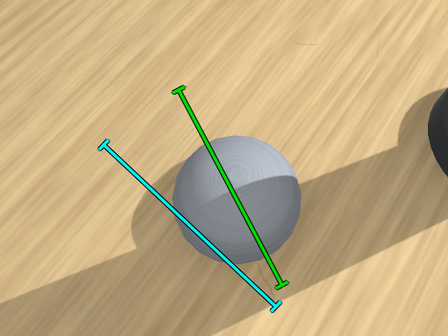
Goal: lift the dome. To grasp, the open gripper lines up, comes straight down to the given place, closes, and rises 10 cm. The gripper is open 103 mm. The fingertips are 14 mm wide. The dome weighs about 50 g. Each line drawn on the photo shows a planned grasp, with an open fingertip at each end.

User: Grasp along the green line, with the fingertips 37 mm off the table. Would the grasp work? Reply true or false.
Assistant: false
